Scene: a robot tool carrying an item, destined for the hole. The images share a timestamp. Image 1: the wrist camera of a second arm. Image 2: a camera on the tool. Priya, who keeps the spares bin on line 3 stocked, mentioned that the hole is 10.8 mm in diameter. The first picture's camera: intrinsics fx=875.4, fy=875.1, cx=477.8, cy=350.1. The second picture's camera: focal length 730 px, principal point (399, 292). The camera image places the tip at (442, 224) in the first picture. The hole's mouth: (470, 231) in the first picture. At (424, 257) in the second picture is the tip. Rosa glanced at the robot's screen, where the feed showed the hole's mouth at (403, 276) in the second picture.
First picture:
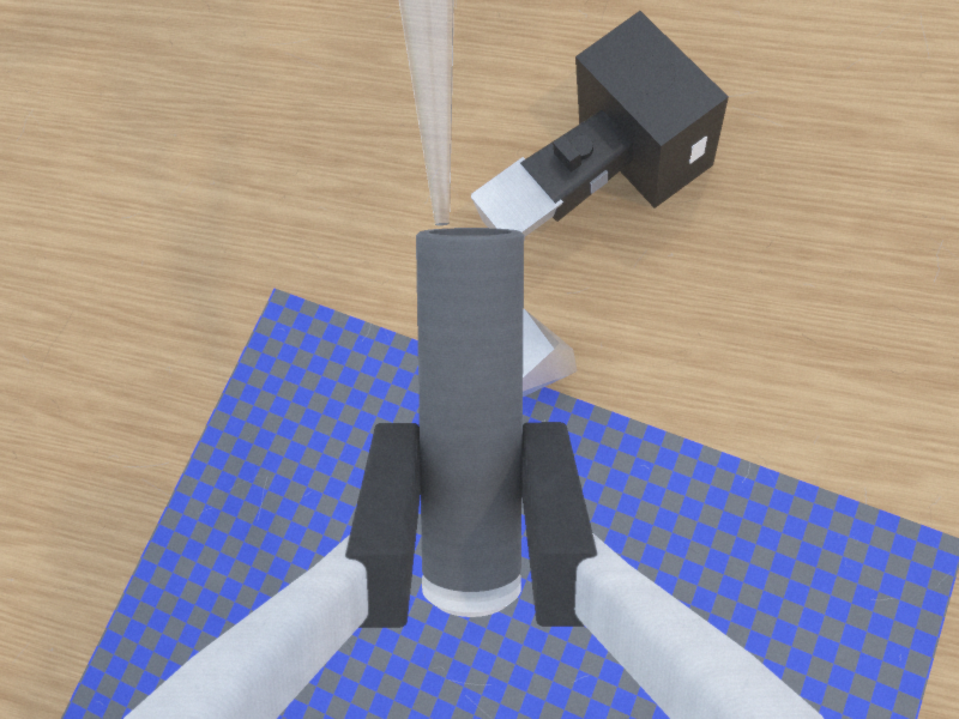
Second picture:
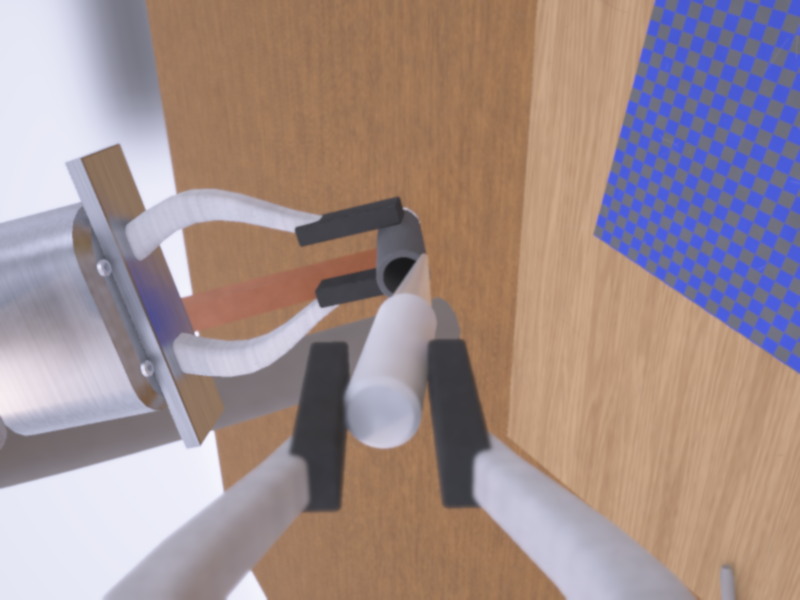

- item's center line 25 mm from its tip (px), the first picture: (428, 29)
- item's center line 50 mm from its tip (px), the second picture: (404, 327)
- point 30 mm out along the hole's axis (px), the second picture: (407, 319)
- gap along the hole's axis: 0 mm
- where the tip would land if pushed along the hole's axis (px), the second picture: (424, 256)
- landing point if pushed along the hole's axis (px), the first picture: (442, 227)
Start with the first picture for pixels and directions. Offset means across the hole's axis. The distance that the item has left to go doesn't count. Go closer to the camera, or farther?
Closer.
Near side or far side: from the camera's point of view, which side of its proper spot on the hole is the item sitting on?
Far side
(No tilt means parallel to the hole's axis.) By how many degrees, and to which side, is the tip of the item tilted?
3° to the right
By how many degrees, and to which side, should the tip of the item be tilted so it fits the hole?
3° to the left
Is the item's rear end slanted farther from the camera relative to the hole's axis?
no
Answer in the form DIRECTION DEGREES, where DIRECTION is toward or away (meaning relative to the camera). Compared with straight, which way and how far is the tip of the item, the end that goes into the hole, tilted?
away 7
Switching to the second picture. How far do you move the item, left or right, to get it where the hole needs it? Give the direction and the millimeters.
6 mm left
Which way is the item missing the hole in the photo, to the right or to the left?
It's missing it to the right.
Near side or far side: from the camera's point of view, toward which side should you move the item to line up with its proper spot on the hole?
Far side
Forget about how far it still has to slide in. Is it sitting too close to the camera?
Yes
